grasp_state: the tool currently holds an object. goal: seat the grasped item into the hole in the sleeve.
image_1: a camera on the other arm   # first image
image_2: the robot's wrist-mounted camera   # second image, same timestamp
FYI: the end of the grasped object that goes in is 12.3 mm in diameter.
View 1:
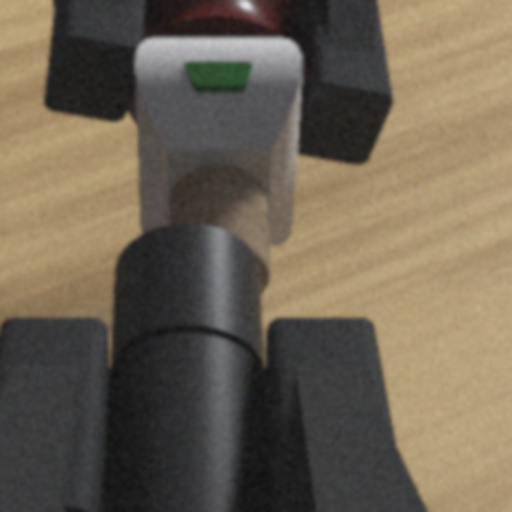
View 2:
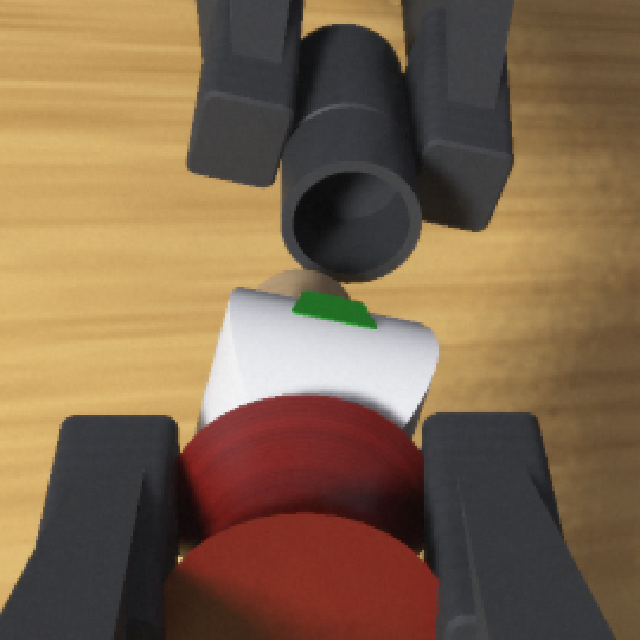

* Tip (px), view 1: x=220, y=278
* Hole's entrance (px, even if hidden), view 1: x=187, y=274
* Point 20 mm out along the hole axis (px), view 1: x=187, y=148
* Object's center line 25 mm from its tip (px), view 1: x=217, y=132
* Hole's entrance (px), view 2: x=351, y=223
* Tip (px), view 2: x=300, y=312
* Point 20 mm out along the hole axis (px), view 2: x=356, y=319
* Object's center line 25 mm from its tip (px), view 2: x=300, y=450
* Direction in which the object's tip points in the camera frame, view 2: [-0.02, -0.42, 0.91]
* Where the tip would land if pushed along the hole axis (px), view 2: x=300, y=279
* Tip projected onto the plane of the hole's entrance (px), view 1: x=221, y=325
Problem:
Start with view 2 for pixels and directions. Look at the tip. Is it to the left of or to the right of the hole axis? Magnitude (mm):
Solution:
6.1 mm left
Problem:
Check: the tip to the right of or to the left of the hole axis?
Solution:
Left
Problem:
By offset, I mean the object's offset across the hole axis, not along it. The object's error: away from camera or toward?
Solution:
Away from the camera.
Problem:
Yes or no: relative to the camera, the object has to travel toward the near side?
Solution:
Yes
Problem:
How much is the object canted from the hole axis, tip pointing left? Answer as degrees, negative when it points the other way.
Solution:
0
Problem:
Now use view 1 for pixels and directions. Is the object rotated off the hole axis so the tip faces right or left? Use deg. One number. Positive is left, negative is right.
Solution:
0
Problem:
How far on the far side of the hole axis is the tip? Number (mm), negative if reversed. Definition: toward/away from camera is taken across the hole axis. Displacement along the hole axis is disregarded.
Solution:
8.8
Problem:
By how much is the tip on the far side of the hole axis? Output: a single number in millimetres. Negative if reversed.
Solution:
8.8
